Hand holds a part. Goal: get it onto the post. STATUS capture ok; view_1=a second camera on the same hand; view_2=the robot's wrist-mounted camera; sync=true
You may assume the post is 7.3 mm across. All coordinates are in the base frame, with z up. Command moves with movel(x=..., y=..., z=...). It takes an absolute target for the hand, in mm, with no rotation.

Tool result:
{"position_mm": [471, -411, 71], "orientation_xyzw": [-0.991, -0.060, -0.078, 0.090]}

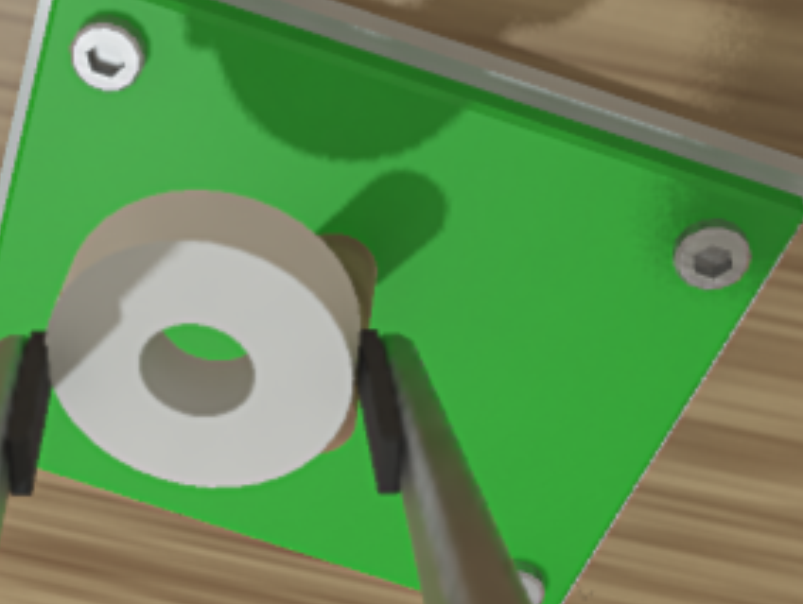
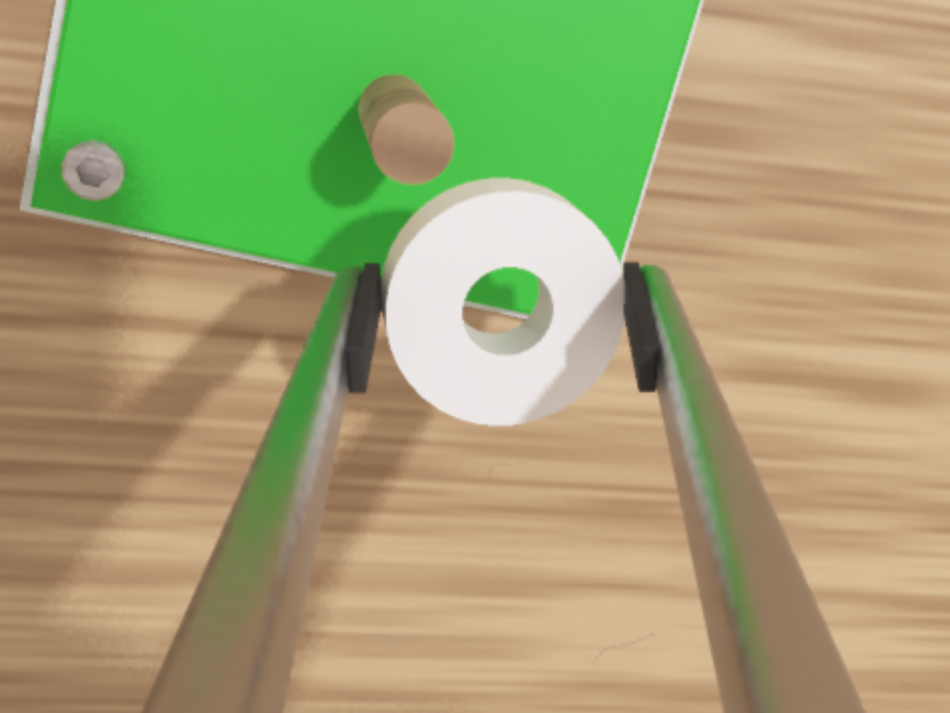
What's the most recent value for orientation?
[-0.991, -0.060, -0.078, 0.090]

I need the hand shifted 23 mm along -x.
movel(x=448, y=-411, z=71)
